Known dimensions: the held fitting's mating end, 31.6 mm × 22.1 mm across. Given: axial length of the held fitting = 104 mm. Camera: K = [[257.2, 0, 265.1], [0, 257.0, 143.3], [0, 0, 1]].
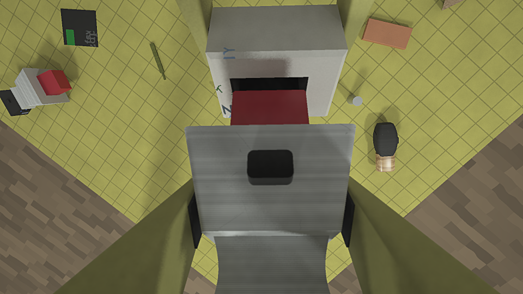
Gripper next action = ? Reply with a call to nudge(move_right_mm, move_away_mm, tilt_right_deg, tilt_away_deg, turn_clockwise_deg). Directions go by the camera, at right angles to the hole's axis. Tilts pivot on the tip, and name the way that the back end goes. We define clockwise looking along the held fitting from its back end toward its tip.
nudge(0.0, 0.0, 0, 0, 0)
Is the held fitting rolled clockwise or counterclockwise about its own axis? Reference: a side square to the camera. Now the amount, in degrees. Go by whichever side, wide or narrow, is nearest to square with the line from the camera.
0°
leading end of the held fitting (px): (269, 105)
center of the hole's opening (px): (269, 96)
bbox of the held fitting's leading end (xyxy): [234, 89, 303, 119]
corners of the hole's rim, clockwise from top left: (231, 79), (306, 78), (301, 110), (238, 111)
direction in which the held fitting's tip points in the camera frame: [0.00, -0.87, 0.50]
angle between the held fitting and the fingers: 37°
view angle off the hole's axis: 50°
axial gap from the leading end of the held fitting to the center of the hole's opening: 5.4 mm
